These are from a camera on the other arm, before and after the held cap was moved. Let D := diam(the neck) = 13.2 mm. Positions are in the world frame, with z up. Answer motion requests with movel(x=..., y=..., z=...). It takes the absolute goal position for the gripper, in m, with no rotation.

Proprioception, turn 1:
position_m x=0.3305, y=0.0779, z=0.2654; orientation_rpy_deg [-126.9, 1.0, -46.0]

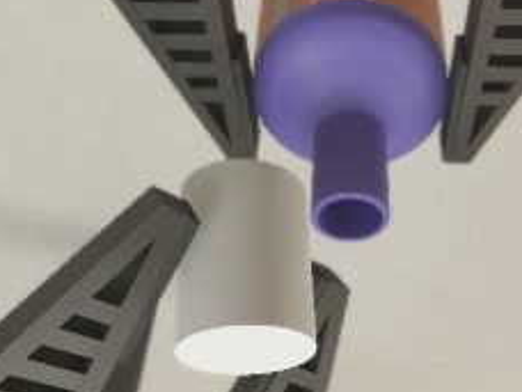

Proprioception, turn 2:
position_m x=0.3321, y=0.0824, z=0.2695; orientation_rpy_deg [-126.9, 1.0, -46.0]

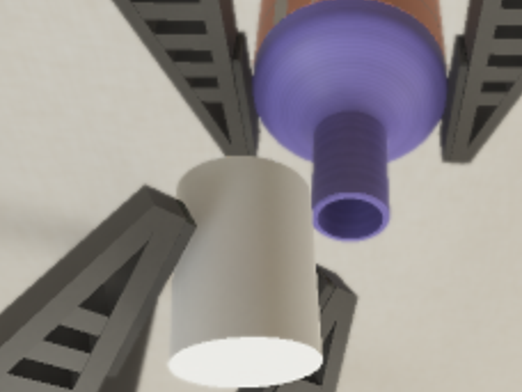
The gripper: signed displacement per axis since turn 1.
x=0.0016, y=0.0045, z=0.0041
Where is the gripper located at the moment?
x=0.3321, y=0.0824, z=0.2695
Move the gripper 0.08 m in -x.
movel(x=0.2521, y=0.0824, z=0.2695)
